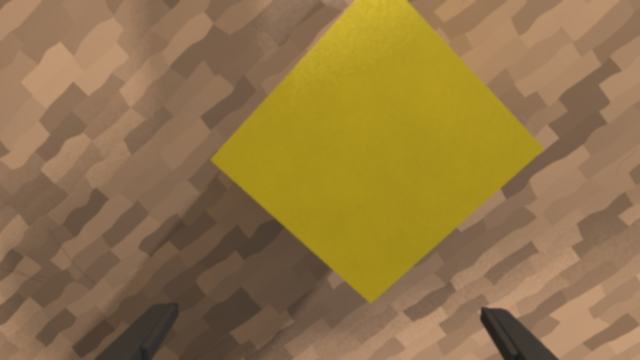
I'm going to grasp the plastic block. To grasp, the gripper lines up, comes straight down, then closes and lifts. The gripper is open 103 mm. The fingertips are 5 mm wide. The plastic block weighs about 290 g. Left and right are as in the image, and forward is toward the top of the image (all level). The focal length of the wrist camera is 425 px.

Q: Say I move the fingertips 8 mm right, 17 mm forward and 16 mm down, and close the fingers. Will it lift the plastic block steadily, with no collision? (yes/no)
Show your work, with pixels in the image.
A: Open fingertips: [210, 245] and [491, 248]
Their height above the table: 49 mm
Way in: clear.
The fingers overlap it by 37 mm from their tips.
They meet a corner or a slope.
That's too steep for friction to hold.
Answer: no
